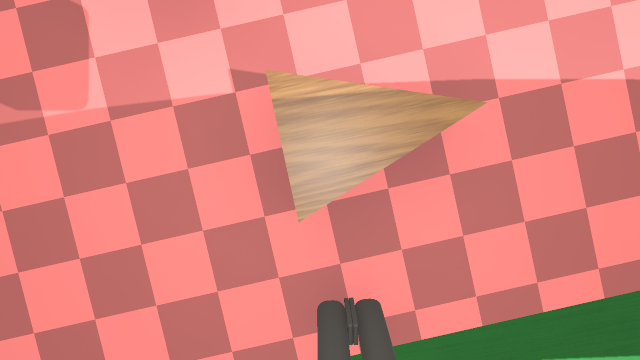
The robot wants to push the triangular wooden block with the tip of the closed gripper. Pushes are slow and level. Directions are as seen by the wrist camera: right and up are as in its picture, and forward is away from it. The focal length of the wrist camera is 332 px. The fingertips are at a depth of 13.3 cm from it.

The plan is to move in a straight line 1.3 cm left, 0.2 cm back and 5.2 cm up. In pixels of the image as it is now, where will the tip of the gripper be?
[315, 177]

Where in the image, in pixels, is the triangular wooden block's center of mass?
[346, 136]

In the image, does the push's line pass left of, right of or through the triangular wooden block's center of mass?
Left of it

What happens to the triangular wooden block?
It slides, and turns clockwise by about 20° (seen from above).

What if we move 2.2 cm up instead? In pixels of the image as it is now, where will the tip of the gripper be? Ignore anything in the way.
[348, 251]

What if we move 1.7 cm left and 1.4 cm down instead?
[306, 341]

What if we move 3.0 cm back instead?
[357, 343]

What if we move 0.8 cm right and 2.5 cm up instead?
[368, 244]
